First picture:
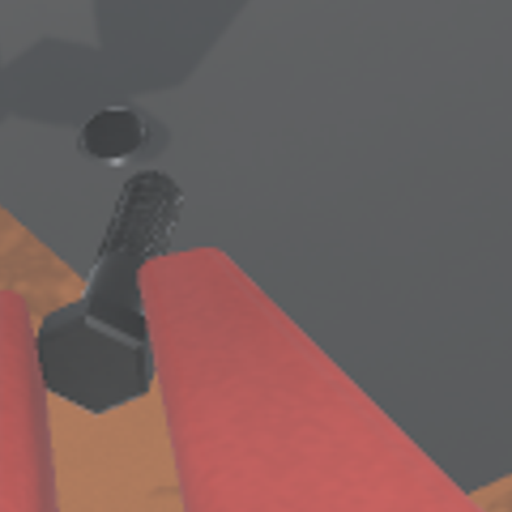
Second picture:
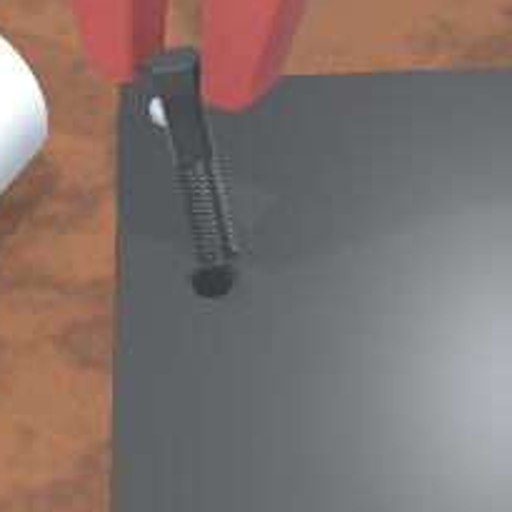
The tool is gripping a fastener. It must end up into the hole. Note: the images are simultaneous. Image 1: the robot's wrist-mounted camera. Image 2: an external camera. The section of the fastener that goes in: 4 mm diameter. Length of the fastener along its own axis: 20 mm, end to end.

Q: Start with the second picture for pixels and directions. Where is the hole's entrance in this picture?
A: (211,280)
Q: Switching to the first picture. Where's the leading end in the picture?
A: (152,195)
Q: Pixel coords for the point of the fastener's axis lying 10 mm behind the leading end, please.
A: (123,278)
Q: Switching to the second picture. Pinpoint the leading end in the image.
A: (218,257)
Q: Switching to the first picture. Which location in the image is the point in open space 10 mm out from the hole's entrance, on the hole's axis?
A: (132,241)
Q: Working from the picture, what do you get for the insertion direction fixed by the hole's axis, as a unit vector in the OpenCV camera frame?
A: [-0.03, -0.73, 0.68]
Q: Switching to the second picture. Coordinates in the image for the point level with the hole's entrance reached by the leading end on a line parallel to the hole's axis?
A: (222,294)
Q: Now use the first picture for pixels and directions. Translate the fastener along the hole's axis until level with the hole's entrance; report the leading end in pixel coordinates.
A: (143,148)
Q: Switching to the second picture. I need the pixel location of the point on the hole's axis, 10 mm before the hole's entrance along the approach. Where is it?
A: (203,199)
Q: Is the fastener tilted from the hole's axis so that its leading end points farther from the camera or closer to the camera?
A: closer
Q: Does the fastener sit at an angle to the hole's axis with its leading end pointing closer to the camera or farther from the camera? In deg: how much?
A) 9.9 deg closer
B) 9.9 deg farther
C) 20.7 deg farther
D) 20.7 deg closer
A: D
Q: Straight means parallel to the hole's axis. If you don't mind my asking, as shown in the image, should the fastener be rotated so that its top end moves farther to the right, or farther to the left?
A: Its top end should move 6.8° farther to the right.
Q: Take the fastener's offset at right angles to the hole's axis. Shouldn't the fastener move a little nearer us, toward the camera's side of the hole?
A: No
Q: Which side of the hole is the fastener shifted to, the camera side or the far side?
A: The camera side, 2.2 mm.
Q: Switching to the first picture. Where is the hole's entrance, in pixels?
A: (113,137)
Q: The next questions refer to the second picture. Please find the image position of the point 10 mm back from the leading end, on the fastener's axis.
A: (195,157)
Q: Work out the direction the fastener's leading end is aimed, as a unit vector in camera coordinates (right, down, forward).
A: [0.15, 0.84, 0.53]
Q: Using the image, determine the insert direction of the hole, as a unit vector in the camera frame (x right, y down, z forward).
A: [-0.02, 0.62, 0.79]
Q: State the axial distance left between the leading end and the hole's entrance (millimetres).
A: 4.6
